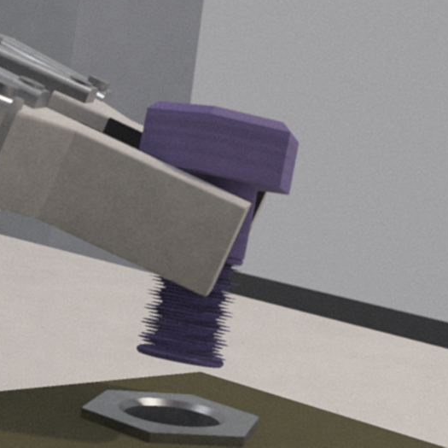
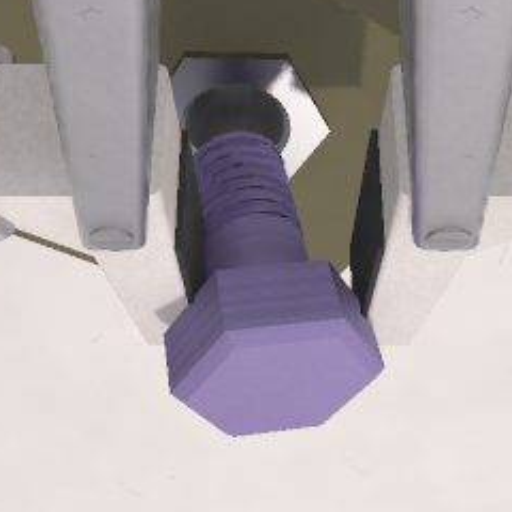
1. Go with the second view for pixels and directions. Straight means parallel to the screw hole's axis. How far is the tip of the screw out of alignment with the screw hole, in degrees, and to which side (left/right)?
7 degrees, left

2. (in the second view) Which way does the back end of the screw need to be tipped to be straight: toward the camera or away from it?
The back end needs to be tipped toward the camera.
